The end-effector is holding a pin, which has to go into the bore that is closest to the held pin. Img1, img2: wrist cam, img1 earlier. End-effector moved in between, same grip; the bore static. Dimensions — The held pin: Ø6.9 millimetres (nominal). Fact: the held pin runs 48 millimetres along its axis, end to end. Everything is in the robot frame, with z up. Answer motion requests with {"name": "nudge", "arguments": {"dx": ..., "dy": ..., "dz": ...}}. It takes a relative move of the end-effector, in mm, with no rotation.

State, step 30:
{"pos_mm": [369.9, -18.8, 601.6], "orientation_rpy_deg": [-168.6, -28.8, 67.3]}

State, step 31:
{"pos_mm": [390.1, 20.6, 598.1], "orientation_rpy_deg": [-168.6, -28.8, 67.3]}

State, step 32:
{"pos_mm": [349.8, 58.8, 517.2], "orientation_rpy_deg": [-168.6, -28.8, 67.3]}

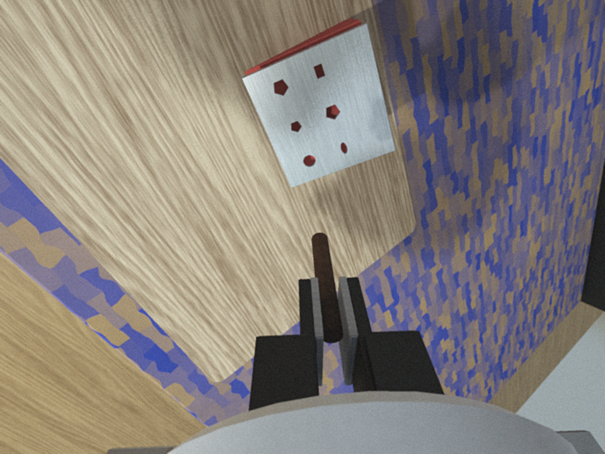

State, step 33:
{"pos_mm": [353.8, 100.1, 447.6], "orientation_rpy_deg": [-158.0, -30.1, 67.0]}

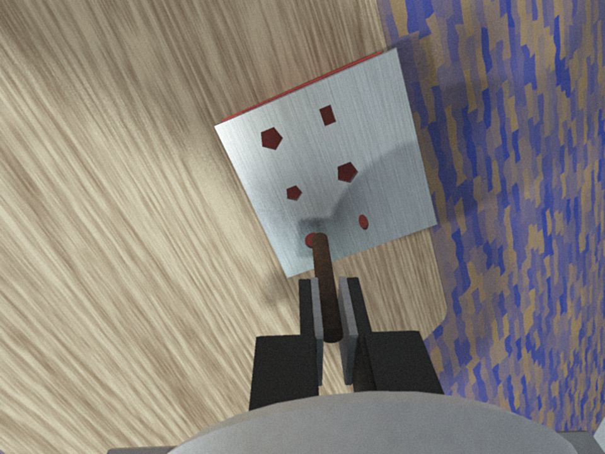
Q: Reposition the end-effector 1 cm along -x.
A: {"name": "nudge", "arguments": {"dx": -10.0, "dy": 0.0, "dz": 0.0}}
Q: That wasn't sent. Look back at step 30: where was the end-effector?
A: [369.9, -18.8, 601.6]
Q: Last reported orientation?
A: [-158.0, -30.1, 67.0]
